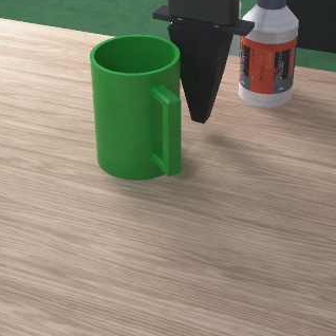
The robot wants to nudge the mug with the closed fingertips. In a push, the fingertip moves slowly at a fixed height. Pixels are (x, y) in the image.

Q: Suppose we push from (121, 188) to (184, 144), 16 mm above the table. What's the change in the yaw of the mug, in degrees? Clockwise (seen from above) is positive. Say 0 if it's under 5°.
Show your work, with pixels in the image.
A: In the image, it goes mostly right.
The center of mass is at (140, 116). Projected to the push's height, it's at (141, 144).
The push's line passes below the center of mass.
Pushing right, below the center of mass, turns it counterclockwise.
Answer: -25
